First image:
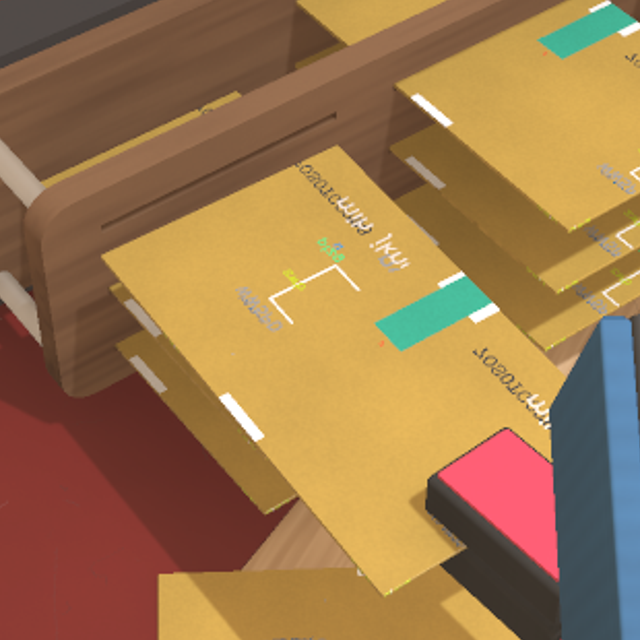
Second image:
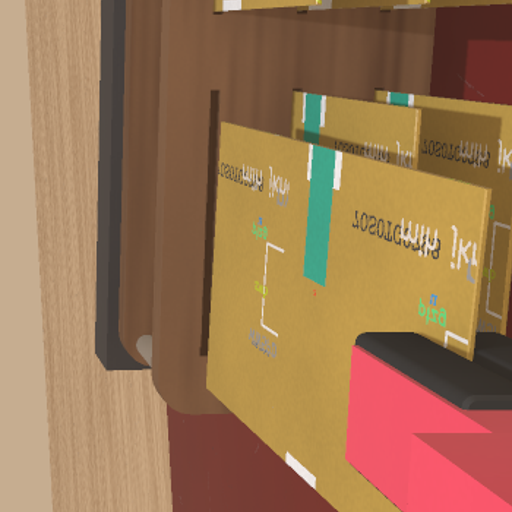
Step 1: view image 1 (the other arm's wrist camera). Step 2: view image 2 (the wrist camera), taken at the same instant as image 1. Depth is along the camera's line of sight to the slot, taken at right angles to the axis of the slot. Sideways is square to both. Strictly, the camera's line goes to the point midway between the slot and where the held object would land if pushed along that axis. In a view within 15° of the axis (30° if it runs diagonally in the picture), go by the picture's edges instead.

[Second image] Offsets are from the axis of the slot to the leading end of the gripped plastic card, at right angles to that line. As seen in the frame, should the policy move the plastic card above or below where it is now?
Above
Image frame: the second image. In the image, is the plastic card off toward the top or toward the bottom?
Bottom
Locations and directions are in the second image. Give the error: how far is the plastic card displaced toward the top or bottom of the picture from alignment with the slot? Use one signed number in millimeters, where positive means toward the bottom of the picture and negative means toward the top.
+5.1 mm
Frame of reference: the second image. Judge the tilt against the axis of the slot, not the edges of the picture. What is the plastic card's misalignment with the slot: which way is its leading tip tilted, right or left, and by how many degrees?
Left, 4 degrees
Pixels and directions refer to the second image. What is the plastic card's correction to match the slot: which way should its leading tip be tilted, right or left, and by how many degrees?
Right, 4 degrees
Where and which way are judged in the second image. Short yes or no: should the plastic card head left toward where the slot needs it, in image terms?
No
